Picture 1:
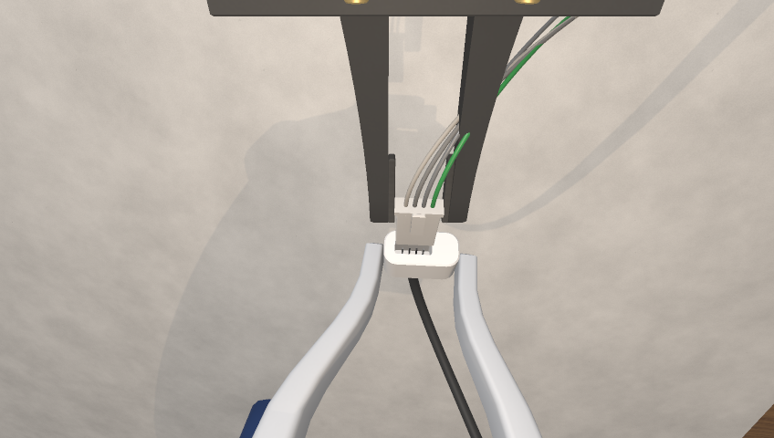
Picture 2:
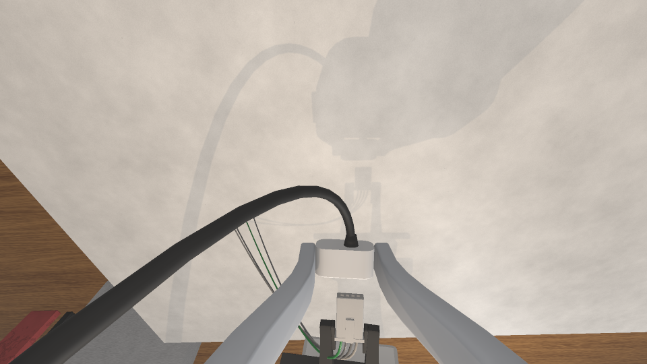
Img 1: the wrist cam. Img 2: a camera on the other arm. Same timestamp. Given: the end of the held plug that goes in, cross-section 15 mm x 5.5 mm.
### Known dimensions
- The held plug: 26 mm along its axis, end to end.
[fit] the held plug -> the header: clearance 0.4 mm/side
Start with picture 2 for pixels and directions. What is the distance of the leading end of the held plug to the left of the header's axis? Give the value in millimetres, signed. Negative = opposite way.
-0.3
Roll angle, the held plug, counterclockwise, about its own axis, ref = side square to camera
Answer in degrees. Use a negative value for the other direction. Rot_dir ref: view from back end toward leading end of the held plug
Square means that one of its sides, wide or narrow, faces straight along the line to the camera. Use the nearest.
-2.0
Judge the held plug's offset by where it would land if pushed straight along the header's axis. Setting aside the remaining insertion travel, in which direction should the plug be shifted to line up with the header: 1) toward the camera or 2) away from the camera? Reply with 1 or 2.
2
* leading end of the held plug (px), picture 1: (414, 239)
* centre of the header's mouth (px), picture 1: (413, 247)
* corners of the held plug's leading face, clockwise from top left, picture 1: (395, 231), (433, 233), (433, 246), (395, 244)
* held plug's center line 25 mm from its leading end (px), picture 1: (419, 206)
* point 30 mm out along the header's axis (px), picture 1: (418, 212)
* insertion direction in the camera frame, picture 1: [0.00, 0.48, 0.88]
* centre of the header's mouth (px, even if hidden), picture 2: (350, 272)
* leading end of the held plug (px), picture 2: (350, 295)
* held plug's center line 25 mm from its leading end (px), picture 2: (349, 336)
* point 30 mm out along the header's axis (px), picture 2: (349, 321)
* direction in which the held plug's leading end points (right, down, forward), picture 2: [0.01, -0.99, -0.11]
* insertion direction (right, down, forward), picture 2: [0.01, -0.99, -0.11]
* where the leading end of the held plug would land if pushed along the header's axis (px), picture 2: (350, 274)
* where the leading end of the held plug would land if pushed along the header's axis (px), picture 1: (412, 252)
